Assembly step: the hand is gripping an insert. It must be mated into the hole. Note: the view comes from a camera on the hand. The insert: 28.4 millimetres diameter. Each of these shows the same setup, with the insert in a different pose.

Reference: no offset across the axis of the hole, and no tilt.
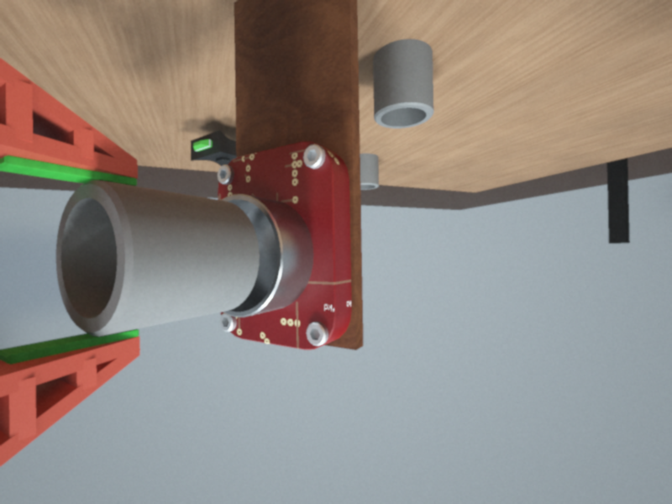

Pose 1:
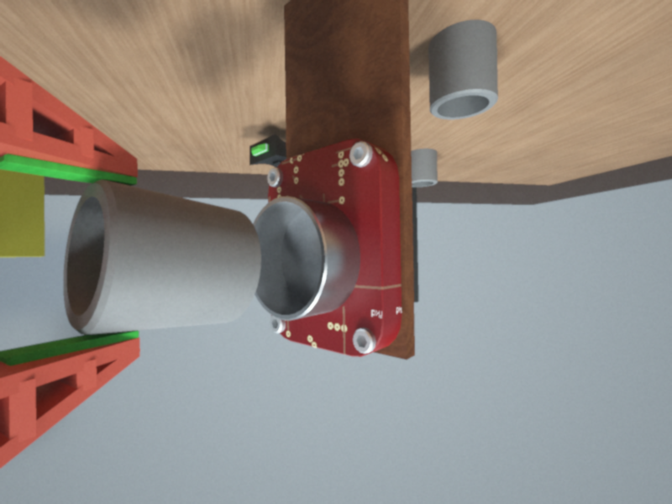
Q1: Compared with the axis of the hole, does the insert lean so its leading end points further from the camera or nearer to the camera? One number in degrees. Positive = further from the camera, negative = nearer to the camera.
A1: 3
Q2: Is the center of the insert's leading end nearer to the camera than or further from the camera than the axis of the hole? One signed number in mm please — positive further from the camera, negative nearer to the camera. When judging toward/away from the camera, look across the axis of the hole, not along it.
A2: 6.1
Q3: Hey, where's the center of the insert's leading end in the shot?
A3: (225, 265)
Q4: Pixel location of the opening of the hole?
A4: (280, 258)
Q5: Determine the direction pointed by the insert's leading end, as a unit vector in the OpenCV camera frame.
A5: [0.62, 0.10, 0.78]

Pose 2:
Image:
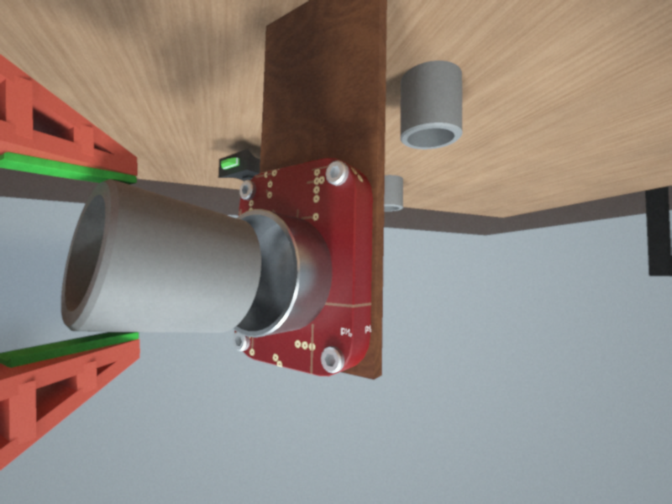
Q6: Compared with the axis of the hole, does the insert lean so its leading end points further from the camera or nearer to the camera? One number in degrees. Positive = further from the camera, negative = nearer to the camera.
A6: -6
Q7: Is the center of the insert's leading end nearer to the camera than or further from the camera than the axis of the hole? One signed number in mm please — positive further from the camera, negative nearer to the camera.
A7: 2.0
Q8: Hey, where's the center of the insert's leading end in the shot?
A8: (225, 274)
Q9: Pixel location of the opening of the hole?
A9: (250, 272)
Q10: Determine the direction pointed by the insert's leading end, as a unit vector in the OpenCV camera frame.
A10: [0.64, 0.19, 0.74]

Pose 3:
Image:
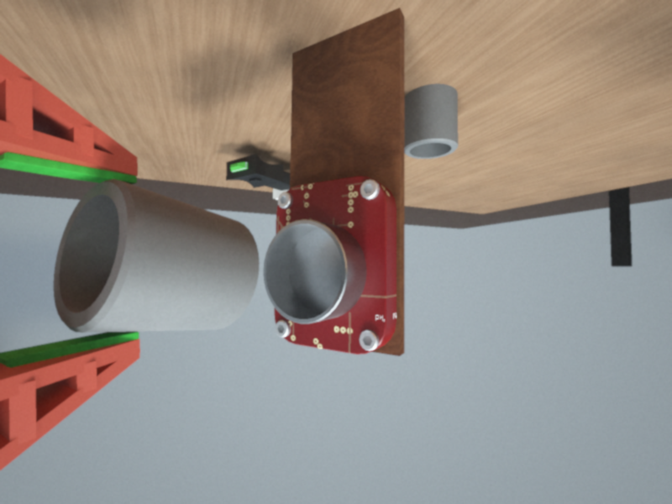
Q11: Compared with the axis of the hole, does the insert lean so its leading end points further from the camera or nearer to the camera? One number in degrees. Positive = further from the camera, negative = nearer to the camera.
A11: 0
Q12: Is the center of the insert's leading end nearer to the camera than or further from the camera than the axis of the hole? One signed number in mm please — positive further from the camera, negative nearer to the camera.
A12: 5.7
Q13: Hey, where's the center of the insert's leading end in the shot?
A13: (218, 272)
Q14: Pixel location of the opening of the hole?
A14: (301, 271)
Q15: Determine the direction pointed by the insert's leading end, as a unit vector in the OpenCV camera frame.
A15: [0.51, 0.18, 0.84]

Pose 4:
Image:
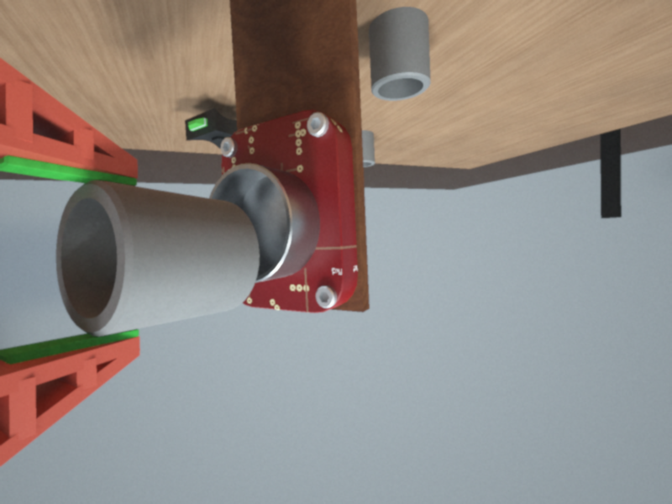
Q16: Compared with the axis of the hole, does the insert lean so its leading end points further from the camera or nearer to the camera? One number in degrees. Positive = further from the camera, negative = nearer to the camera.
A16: -1
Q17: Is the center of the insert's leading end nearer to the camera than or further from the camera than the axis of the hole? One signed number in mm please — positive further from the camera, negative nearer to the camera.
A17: 0.2
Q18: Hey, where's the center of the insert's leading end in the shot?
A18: (218, 255)
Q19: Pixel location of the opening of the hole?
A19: (243, 224)
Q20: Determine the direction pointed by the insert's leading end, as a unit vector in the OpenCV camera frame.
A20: [0.51, 0.00, 0.86]

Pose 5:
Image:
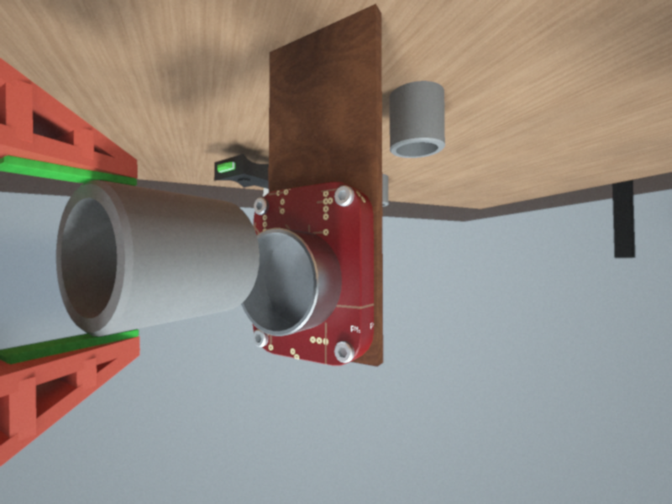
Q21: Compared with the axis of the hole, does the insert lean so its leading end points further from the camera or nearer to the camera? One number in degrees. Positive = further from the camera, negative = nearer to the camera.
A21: 1
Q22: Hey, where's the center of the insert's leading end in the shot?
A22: (218, 255)
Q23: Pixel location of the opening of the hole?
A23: (273, 281)
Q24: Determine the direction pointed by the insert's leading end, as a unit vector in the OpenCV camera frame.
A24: [0.51, 0.00, 0.86]

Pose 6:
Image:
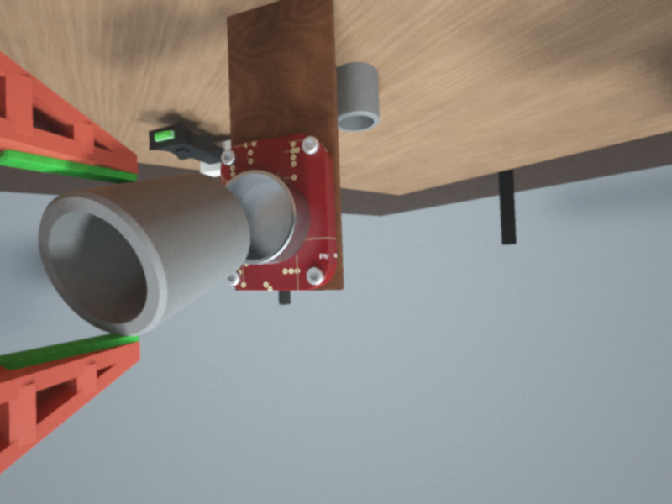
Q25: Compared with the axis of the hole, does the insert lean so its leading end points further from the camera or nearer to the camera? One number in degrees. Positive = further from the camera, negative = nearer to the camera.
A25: 4
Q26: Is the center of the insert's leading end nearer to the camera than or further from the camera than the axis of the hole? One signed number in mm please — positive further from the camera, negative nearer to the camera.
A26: -4.7
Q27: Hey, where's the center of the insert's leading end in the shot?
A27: (201, 228)
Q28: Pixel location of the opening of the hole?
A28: (251, 217)
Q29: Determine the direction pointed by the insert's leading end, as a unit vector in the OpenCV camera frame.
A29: [0.27, -0.33, 0.91]

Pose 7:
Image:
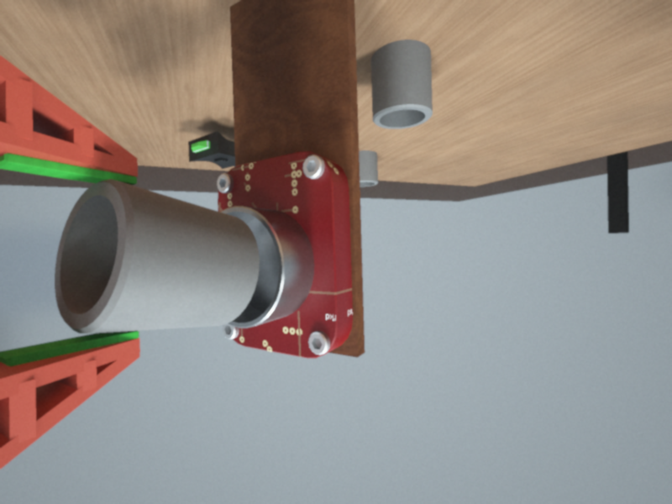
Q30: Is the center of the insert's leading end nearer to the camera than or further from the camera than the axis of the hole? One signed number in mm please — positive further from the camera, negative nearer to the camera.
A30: -0.4
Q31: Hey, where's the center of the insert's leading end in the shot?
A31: (218, 269)
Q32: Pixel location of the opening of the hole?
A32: (236, 267)
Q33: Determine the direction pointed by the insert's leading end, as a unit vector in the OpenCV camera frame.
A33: [0.52, 0.14, 0.84]
